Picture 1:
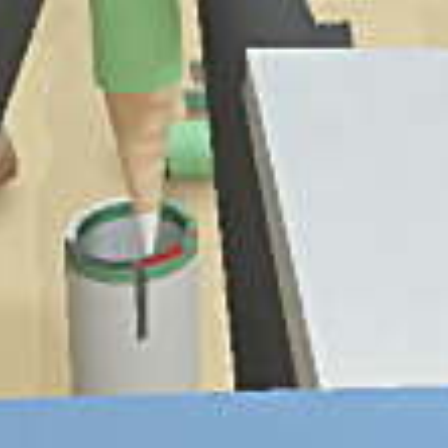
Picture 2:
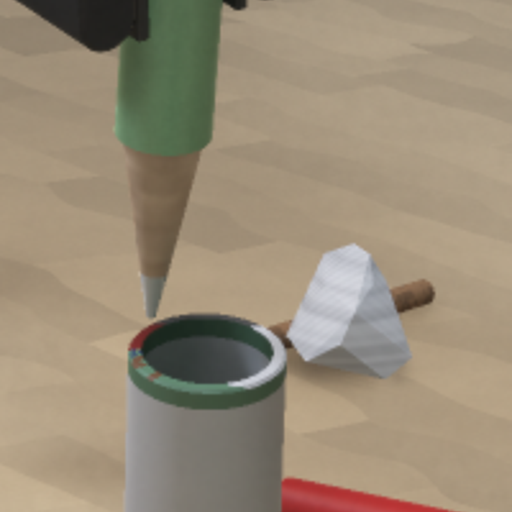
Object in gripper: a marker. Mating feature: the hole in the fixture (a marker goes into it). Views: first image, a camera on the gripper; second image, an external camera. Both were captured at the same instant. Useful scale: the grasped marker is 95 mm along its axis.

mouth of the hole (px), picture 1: [131, 229]
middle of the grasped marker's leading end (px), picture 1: [148, 251]
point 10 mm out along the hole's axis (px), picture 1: [129, 169]
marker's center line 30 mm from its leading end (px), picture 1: [137, 53]
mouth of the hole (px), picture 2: [207, 350]
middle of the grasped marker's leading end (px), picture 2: [150, 315]
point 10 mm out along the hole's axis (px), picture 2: [209, 281]
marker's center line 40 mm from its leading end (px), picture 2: [170, 37]
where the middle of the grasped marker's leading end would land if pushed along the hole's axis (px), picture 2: [150, 327]
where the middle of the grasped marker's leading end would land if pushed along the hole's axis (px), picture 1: [149, 261]

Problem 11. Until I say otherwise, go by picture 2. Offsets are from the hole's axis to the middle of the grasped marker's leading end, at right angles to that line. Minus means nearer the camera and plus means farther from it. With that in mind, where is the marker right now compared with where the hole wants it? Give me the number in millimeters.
+5.8 mm

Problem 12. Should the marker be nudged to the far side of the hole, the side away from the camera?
No

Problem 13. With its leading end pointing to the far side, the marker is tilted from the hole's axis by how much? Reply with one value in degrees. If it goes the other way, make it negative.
1

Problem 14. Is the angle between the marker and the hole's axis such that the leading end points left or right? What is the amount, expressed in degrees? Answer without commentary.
left, 2 deg

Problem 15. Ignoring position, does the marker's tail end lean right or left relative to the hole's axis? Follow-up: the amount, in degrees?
right, 2 deg

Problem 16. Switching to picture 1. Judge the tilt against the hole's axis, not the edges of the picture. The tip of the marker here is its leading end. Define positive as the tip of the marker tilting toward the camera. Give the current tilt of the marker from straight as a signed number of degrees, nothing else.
2

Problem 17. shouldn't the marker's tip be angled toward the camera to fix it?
no
